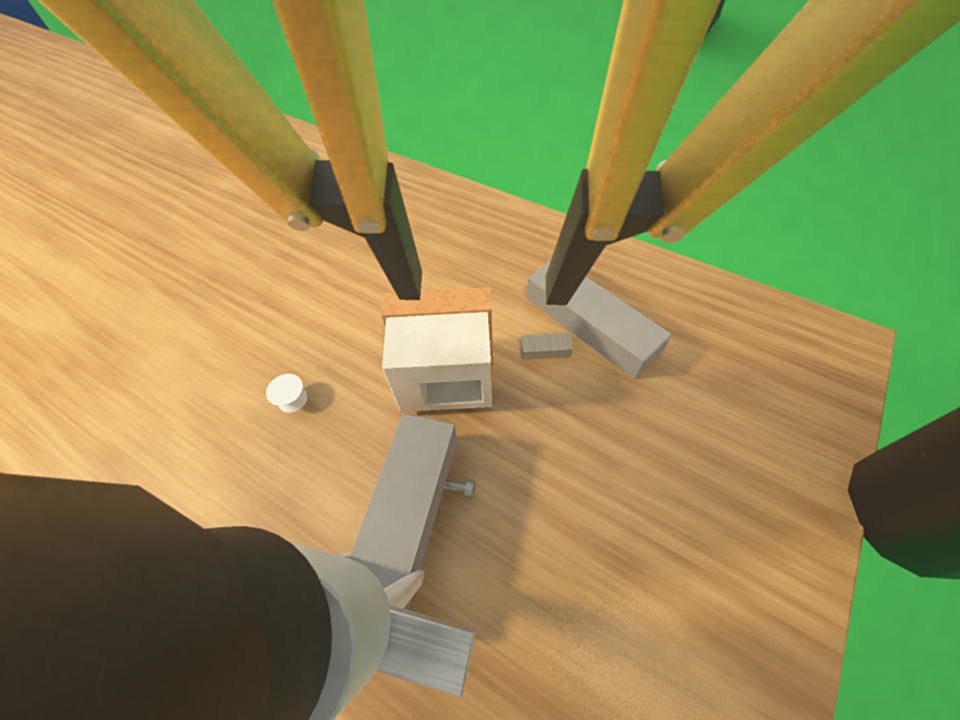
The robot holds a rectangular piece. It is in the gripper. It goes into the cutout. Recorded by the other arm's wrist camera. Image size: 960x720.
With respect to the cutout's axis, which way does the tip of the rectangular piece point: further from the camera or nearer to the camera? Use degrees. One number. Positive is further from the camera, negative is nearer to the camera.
-2.0

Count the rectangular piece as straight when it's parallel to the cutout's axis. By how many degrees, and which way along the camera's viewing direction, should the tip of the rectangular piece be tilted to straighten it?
2.0° away from the camera

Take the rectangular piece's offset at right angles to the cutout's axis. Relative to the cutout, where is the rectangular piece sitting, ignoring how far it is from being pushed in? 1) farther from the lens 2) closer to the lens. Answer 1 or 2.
1

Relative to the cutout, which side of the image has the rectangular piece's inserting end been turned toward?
Right

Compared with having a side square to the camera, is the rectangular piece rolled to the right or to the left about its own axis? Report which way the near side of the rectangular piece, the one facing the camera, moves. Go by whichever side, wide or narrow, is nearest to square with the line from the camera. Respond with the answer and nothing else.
left

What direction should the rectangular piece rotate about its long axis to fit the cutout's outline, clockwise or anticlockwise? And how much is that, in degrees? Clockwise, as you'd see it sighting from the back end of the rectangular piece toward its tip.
0.0°

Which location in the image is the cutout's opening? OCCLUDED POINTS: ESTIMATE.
[452, 393]

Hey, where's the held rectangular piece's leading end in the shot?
[431, 425]

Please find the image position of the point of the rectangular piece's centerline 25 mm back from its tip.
[419, 463]

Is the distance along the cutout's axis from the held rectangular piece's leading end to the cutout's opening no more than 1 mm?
no

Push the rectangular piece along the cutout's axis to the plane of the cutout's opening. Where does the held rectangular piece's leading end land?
[431, 396]

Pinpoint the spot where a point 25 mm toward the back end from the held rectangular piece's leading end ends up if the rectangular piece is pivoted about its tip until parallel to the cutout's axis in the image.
[430, 463]

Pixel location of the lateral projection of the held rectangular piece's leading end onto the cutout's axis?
[452, 422]
